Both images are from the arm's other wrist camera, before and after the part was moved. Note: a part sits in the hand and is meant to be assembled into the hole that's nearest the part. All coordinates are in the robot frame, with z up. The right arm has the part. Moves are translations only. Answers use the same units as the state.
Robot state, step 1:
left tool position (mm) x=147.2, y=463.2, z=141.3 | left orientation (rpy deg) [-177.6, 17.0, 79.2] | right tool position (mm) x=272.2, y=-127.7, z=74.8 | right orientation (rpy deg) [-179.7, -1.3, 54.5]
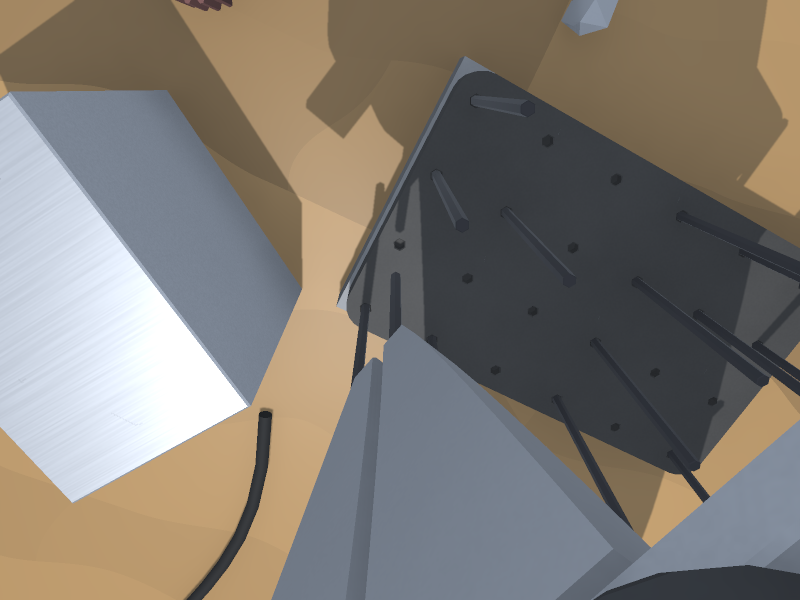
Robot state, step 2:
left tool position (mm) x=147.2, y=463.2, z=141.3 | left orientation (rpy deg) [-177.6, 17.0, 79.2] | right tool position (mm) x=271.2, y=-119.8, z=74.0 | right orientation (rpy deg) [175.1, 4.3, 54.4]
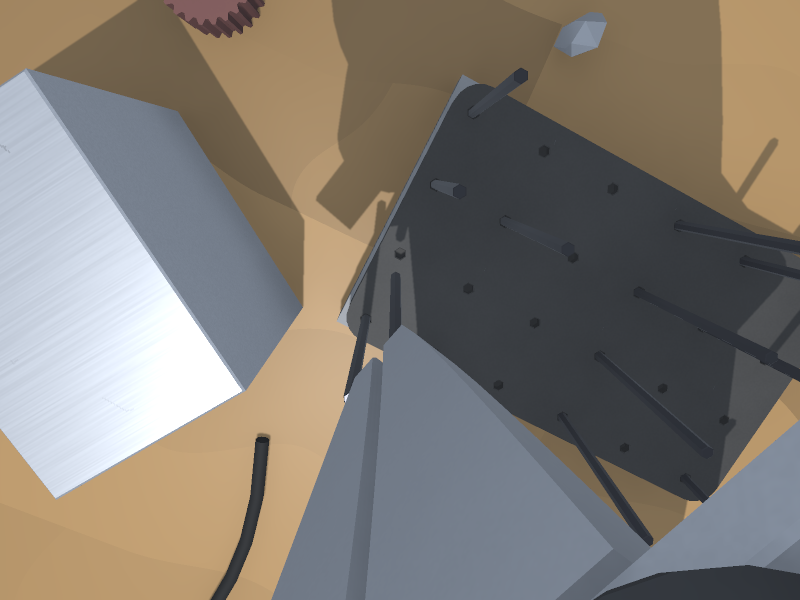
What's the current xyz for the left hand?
x=147.2, y=463.2, z=141.3

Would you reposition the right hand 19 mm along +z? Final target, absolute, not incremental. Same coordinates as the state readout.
x=271.2, y=-119.8, z=93.0
